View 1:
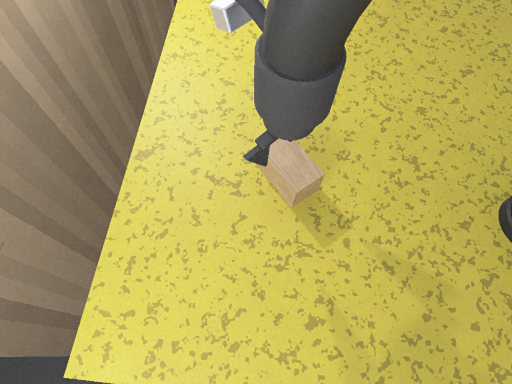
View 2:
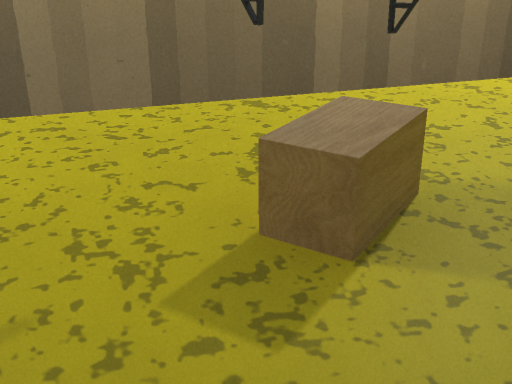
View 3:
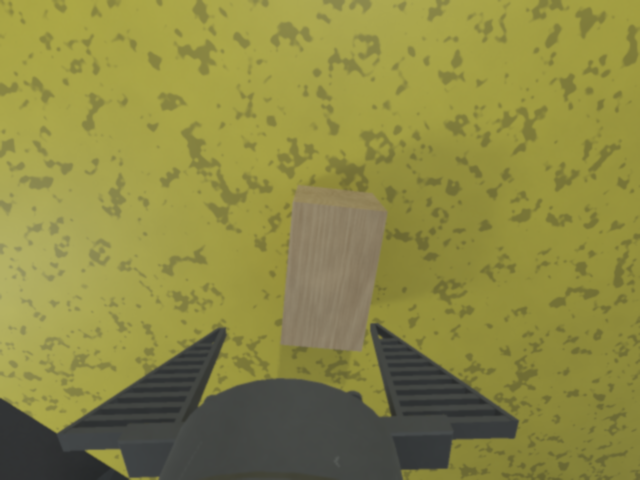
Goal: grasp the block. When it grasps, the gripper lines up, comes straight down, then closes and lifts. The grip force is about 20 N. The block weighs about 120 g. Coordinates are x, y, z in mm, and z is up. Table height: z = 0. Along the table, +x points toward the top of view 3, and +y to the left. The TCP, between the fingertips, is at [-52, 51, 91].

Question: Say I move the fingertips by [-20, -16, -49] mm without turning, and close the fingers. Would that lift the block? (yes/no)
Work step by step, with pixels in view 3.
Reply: Open fingertips: [278, 310] and [381, 307]
Their height above the table: 41 mm
Way in: clear.
The fingers overlap it by 7 mm from their tips.
Width at the pads: 48 mm
Once gripped, the pads press on it about 5° from head-on.
Weight: about 120 g
Center of mass: [328, 265], 21 mm horizontally from the middle of where it's gripped
The pads can hold that.
Answer: yes

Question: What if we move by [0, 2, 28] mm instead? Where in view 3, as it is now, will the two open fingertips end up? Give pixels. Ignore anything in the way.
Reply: [199, 380] and [377, 375]

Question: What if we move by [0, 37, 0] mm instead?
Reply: [138, 331] and [282, 327]

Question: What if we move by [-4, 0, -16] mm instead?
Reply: [235, 317] and [364, 314]

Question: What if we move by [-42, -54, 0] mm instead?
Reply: [349, 406] and [480, 402]

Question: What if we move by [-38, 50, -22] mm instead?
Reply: [148, 368] and [264, 364]

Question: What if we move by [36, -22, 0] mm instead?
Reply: [274, 252] and [431, 248]

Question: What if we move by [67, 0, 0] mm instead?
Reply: [208, 172] and [379, 167]

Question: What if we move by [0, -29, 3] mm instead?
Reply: [293, 335] and [440, 331]
